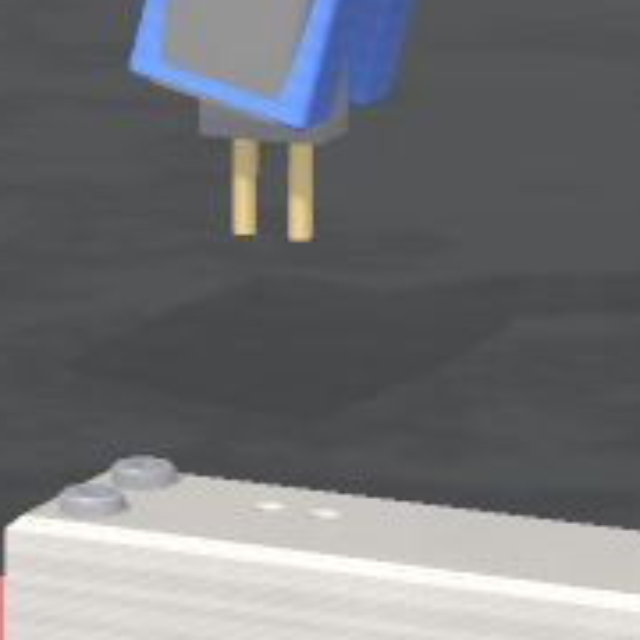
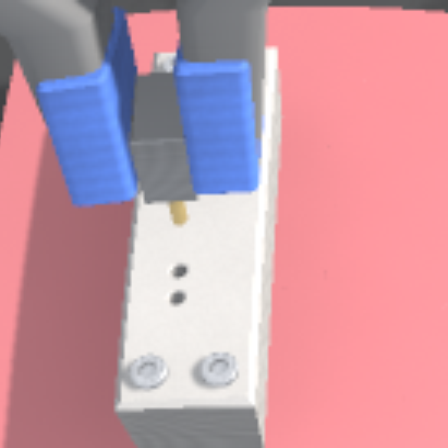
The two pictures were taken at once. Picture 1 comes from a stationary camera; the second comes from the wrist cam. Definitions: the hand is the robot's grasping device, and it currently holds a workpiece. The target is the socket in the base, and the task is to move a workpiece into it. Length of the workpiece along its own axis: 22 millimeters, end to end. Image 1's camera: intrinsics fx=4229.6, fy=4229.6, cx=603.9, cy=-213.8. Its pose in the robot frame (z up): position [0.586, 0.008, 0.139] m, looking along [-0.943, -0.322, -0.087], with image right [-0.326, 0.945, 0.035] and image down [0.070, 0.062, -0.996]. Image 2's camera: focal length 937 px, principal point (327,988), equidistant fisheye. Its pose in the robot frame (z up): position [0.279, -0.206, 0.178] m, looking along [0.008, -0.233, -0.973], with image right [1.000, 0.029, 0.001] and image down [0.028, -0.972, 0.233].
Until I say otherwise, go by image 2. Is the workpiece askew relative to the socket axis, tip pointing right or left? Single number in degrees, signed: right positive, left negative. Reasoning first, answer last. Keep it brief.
Tip at (180,204)
20 mm back along its center line: (162,115)
If it were straight, that would be at (156,114)
The difference has a component of 5.5 px right
At about 9.31 px/mm, that's 5.5 / 9.31 = 0.6 mm
Its top leans asin(0.6 / 20) = 2° that way, so its tip points left
Answer: -2

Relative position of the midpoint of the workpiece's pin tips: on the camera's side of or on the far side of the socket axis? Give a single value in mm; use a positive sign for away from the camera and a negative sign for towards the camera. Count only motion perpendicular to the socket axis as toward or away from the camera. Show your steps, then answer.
Image 2: tip at (180,204), socket at (177,283)
Image 1: tip at (272,235), socket at (295,511)
Let g be the gap along the axis, d the offset away from image 2's camera, and s the offset to the right in image 2
s ≈ 3.6 mm
In image 2 it looks 10.6 mm out along the axis: 0.51 g + 0.86 d - 0.02 s = 10.6
In image 1 it looks 23.1 mm out along the axis: 0.97 g - 0.03 d - 0.25 s = 23.1
Solving: g = 24.7 mm, d = -2.2 mm
Answer: -2.2

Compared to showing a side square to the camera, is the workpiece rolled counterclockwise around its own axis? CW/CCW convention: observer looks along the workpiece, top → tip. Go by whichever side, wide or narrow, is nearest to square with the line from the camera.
no

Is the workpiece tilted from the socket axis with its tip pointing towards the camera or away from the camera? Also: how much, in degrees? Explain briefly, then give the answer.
If it were straight, the workpiece would be seen about 35° from end-on
It's seen about 34° from end-on
Its top leans 35 - 34 = 1° towards the camera, so its tip points away from the camera
Answer: away, 1°
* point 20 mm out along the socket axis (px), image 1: (302,283)
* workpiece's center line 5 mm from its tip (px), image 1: (272,177)
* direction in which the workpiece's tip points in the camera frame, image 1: [-0.02, 0.99, 0.12]
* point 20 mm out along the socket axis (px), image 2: (155,217)
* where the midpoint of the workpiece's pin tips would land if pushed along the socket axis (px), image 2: (203,288)
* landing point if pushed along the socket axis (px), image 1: (264,520)

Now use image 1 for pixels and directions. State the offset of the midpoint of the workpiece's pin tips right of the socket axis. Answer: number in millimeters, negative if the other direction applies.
-2.7

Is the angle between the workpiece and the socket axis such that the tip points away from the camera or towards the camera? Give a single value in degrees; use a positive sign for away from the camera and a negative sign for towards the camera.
2
